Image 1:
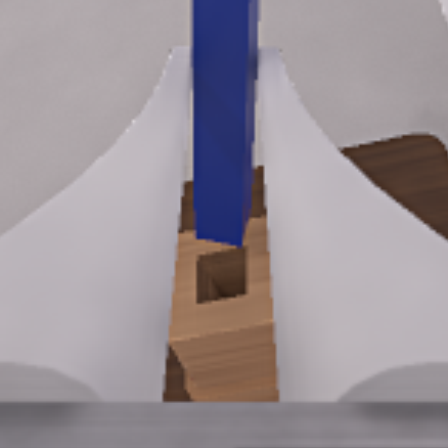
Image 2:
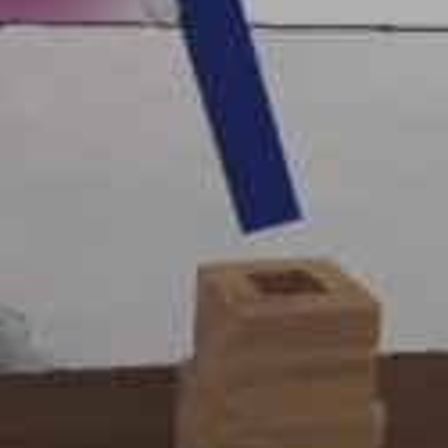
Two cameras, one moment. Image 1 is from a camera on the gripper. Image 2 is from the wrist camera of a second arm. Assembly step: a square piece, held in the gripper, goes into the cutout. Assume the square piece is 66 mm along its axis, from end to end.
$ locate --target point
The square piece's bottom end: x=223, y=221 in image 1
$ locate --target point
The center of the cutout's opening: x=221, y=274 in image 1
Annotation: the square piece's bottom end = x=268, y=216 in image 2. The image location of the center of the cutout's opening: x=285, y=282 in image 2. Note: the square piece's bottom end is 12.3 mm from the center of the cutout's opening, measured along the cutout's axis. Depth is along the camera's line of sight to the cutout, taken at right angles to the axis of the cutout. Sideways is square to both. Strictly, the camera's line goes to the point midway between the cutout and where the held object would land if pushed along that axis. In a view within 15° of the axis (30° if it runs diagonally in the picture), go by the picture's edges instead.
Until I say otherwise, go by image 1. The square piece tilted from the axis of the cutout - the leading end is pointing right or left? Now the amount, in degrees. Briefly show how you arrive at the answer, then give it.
Leading end at x=223, y=221
50 mm back along its center line: x=226, y=25
If it were straight, that would be at x=126, y=40
The difference has a component of 93.0 px right
At about 6.32 px/mm, that's 93.0 / 6.32 = 14.7 mm
Its top leans asin(14.7 / 50) = 17° that way, so its leading end points left
Answer: left, 17 degrees
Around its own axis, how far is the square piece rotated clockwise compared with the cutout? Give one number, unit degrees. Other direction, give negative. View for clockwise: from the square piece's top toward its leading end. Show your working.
Across its leading end, its midline runs from x=200, y=217 to x=246, y=226
Matched to the cutout, that would run from x=199, y=221 to x=247, y=222
So it's rolled about 12° clockwise
Answer: 12
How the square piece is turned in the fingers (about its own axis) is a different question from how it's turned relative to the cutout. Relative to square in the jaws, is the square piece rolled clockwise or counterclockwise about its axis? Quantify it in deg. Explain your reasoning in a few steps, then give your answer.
Across its leading end, its midline runs from x=200, y=217 to x=246, y=226
Square in the fingers, that would run from x=199, y=221 to x=247, y=222
So it's rolled about 12° clockwise
Answer: clockwise, 12 degrees
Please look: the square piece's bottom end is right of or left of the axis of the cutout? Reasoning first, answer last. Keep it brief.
Leading end at x=223, y=221, cutout at x=221, y=274
Gap along the axis ≈ 12.3 mm
Pushed straight in, it lands at x=243, y=258
Its miss has a component of 26.6 px right
Scale that way ≈ 5.33 px/mm
Offset = 26.6 / 5.33 = 5.0 mm
Answer: right
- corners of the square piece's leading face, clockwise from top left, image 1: x=205, y=197, x=251, y=206, x=241, y=247, x=194, y=238
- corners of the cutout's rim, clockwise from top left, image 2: x=243, y=273, x=305, y=270, x=330, y=292, x=264, y=296
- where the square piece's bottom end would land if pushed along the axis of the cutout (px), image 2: x=263, y=289
